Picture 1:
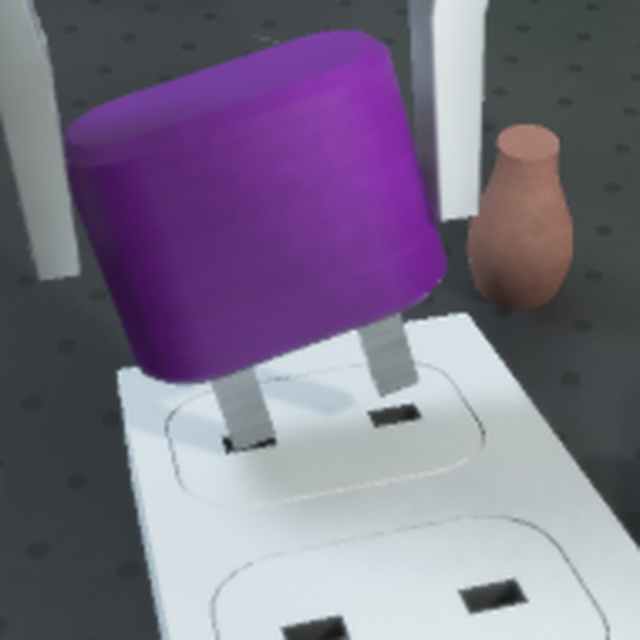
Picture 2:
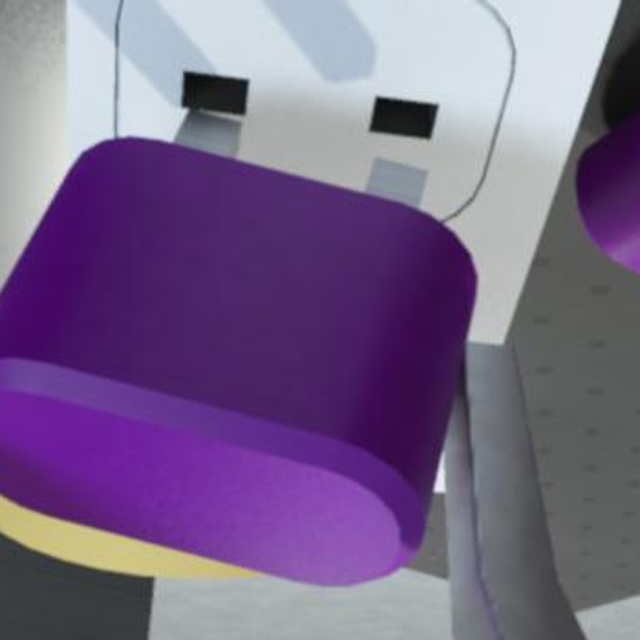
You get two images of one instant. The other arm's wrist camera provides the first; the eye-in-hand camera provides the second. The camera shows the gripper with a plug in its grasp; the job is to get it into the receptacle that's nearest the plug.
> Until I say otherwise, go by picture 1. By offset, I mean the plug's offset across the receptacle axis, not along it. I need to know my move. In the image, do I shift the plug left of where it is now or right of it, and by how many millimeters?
Left of it, 0.7 mm
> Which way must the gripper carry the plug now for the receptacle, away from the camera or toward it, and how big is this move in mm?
Away from the camera, 3.0 mm.
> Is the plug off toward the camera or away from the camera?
toward the camera
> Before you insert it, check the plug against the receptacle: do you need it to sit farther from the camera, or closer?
Farther
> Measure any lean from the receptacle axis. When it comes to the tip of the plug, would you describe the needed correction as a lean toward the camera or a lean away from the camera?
Toward
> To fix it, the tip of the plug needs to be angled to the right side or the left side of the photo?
It needs to be angled to the left side.
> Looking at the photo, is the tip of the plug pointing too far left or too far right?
It's pointing too far right.
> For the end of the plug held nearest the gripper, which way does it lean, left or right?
left
